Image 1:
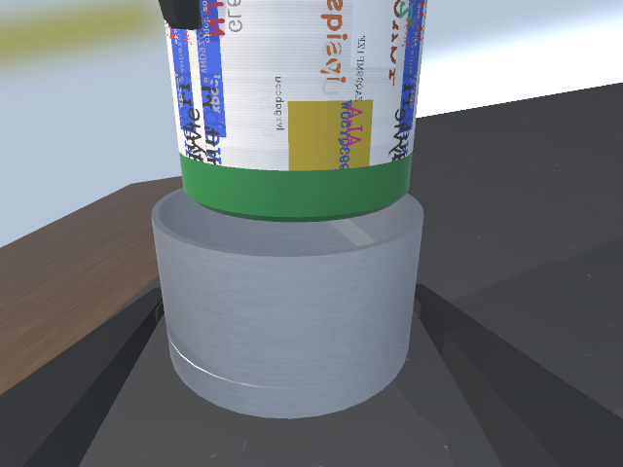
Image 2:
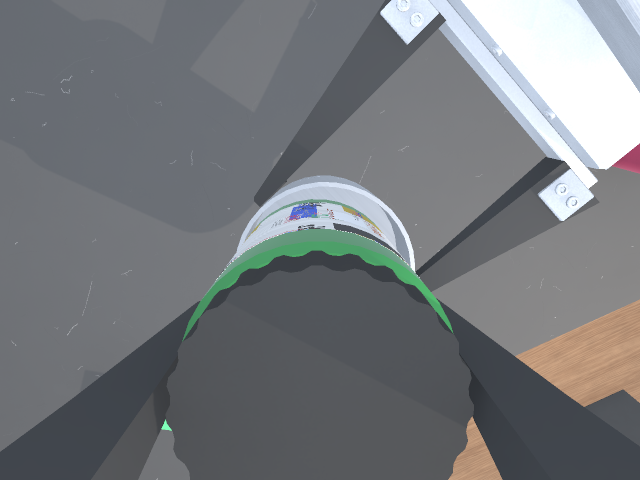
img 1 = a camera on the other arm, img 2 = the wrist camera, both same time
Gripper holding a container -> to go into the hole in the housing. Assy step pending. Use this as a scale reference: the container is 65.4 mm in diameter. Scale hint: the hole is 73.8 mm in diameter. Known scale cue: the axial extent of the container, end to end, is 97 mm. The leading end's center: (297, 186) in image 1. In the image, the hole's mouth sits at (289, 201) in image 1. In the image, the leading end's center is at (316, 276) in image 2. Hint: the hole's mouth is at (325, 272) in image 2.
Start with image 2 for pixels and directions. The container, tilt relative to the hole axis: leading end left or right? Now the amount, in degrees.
Left, 0.4°
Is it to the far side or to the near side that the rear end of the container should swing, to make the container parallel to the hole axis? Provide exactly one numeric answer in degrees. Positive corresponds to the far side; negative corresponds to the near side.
0.0
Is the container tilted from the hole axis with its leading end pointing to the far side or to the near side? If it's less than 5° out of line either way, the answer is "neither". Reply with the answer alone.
neither
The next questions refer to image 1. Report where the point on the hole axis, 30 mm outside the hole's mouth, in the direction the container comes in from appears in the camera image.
(288, 95)
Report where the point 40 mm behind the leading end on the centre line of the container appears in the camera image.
(296, 39)
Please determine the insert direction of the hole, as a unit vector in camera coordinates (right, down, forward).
[-0.01, 0.93, 0.37]
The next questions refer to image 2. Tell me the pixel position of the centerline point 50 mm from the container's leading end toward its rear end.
(318, 322)
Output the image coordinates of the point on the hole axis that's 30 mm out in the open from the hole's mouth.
(326, 295)
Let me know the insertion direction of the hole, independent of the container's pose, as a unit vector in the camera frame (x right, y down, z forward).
[-0.01, -0.21, 0.98]
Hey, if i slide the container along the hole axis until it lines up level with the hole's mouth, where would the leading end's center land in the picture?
(316, 273)
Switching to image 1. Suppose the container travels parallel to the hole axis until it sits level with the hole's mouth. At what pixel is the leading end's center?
(297, 199)
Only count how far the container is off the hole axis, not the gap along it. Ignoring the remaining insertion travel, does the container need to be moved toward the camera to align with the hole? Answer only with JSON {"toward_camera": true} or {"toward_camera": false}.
{"toward_camera": true}
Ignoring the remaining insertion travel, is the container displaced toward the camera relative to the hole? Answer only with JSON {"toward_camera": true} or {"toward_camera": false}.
{"toward_camera": false}
